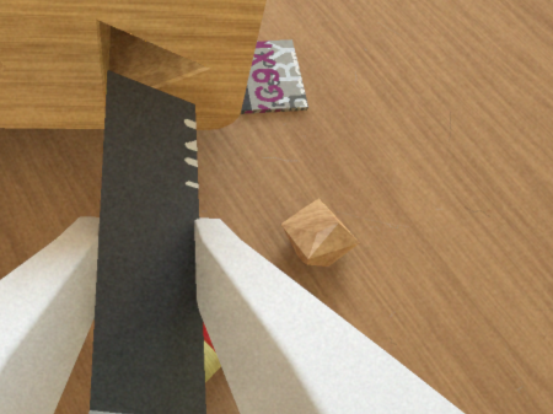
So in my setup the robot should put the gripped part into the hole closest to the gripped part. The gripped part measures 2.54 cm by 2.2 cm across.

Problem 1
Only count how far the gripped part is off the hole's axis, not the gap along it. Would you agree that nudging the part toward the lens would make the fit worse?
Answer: No
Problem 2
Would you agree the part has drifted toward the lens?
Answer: No
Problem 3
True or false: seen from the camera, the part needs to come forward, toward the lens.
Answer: True
